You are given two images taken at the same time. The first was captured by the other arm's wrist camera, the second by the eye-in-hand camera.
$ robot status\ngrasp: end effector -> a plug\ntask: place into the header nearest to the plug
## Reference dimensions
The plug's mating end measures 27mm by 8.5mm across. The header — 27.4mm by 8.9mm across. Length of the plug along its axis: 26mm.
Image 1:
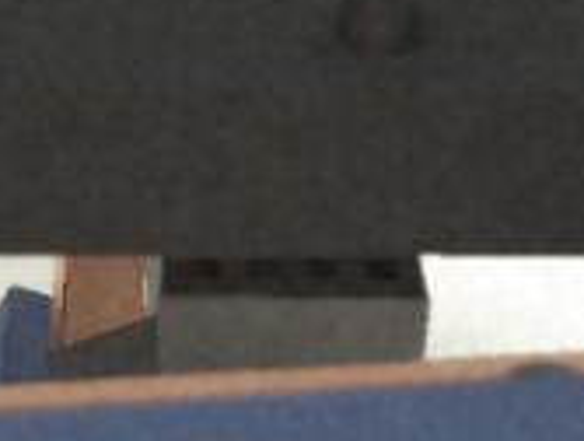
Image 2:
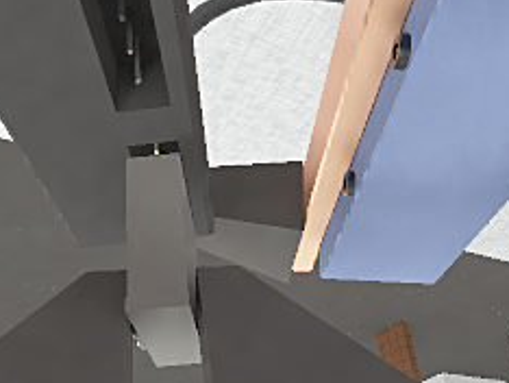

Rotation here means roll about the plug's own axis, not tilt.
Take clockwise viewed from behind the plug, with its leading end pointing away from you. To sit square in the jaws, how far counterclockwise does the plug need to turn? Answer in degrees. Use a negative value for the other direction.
-7.3
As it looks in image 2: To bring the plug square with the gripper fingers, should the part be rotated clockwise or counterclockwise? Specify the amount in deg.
7.3° clockwise
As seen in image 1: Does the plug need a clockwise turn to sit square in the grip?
No
